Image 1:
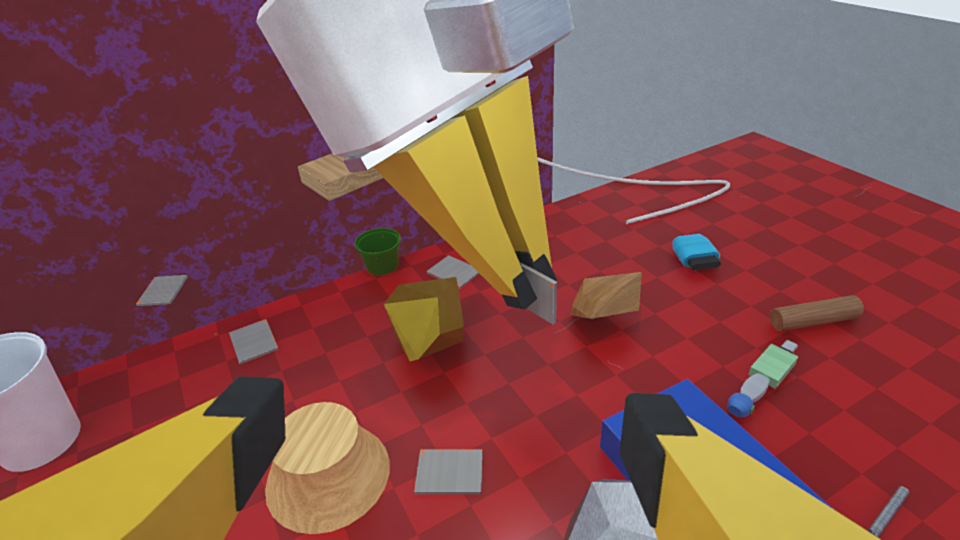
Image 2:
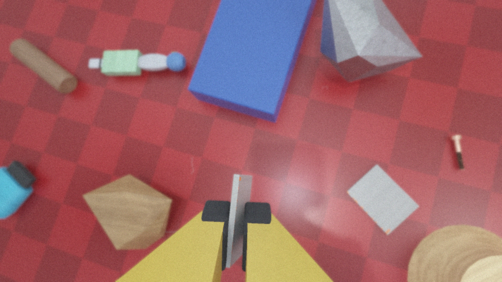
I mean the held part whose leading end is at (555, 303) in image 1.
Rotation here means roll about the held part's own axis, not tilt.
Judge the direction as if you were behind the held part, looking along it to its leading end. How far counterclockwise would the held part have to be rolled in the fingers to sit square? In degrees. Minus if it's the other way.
-12
